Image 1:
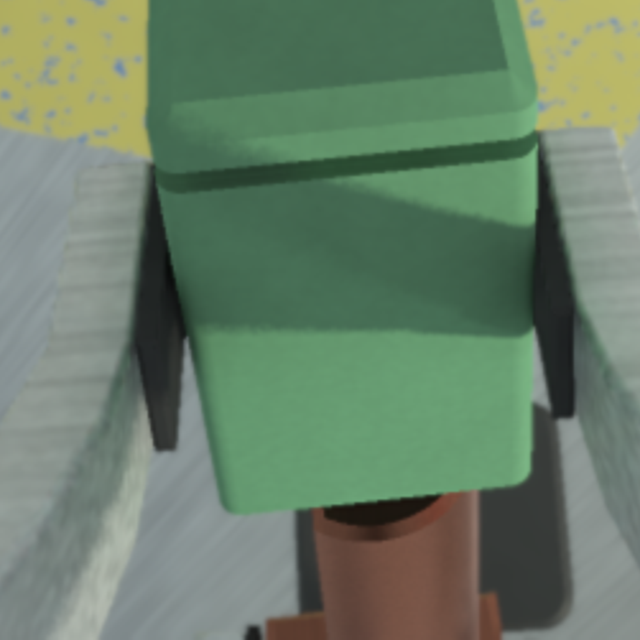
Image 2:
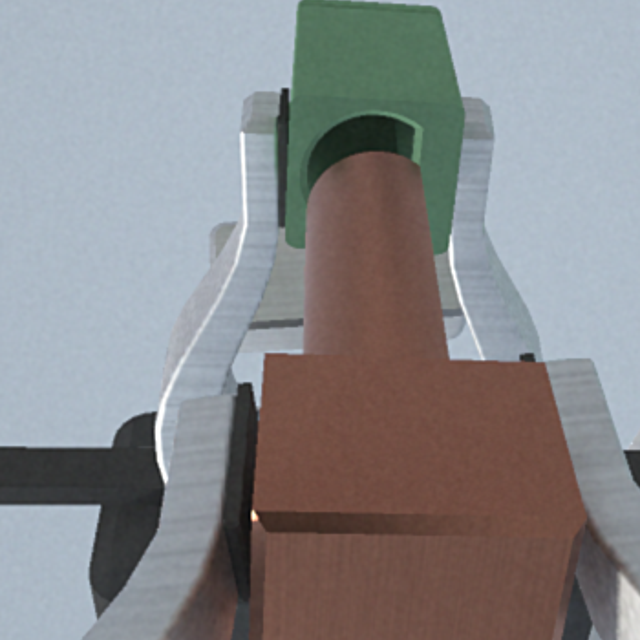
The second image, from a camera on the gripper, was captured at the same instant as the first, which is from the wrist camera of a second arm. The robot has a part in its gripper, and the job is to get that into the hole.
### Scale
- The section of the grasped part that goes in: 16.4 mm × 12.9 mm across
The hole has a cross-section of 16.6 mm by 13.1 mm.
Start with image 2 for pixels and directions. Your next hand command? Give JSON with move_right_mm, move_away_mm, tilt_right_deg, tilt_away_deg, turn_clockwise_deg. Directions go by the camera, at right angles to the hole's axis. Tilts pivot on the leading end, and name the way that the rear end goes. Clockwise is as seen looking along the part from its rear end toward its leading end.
{"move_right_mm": 0.0, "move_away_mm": 0.0, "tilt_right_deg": 0, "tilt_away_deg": 0, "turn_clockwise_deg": 0}
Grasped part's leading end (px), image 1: [368, 437]
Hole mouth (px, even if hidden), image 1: [363, 368]
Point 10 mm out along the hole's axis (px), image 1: [370, 447]
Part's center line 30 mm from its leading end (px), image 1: [385, 634]
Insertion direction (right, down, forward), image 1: [-0.05, -0.76, -0.65]
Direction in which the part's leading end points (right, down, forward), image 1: [-0.05, -0.76, -0.65]
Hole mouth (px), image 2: [373, 178]
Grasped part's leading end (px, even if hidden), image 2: [375, 211]
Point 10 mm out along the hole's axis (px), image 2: [375, 216]
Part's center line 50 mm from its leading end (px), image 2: [397, 495]
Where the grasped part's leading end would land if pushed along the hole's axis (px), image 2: [373, 178]
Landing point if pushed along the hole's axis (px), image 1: [362, 368]
